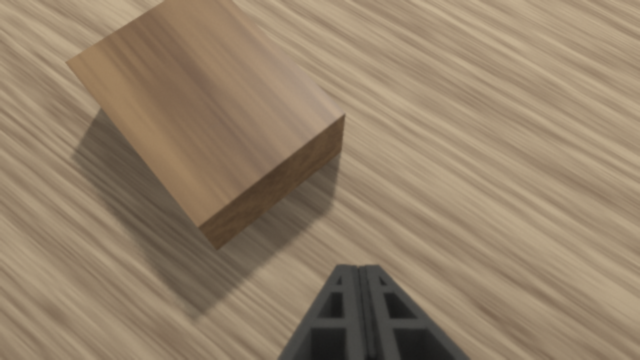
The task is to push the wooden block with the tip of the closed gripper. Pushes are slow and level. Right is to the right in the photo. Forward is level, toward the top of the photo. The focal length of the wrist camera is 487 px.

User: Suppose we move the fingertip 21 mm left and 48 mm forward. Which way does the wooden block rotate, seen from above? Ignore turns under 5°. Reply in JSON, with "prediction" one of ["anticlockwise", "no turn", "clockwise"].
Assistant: {"prediction": "anticlockwise"}

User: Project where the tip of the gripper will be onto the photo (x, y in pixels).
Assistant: (282, 109)

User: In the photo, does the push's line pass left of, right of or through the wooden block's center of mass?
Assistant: Right of it

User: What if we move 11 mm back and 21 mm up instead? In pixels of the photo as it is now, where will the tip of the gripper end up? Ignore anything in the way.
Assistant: (366, 303)

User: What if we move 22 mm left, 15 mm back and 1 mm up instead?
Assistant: (269, 333)

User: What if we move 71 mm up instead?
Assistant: (400, 159)
